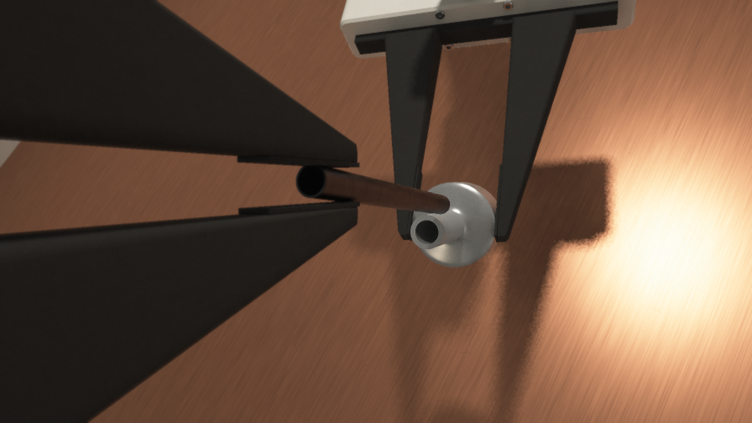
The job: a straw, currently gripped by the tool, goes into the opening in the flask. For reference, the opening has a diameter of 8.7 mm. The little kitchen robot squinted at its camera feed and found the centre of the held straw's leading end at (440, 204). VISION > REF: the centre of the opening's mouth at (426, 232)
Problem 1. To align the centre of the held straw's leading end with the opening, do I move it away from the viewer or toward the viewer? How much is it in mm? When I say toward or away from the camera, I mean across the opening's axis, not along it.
away, 8.4 mm
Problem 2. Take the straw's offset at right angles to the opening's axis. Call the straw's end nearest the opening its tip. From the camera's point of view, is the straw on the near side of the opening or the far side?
The near side.
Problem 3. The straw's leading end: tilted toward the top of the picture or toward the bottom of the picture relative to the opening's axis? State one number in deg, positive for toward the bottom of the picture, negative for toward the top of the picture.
5
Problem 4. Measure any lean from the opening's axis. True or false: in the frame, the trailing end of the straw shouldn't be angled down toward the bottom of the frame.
False
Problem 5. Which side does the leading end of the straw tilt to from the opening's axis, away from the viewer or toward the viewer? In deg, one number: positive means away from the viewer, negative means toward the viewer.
1
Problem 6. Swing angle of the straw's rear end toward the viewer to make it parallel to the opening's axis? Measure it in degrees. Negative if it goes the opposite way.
-1
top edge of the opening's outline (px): (424, 220)
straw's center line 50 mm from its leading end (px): (386, 194)
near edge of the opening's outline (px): (438, 229)
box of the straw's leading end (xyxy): [431, 195, 450, 214]
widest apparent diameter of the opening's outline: 24 px
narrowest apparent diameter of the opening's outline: 23 px
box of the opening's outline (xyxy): [415, 220, 438, 244]
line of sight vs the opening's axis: 19 degrees
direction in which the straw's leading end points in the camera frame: [0.39, 0.04, 0.92]
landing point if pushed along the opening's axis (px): (444, 204)
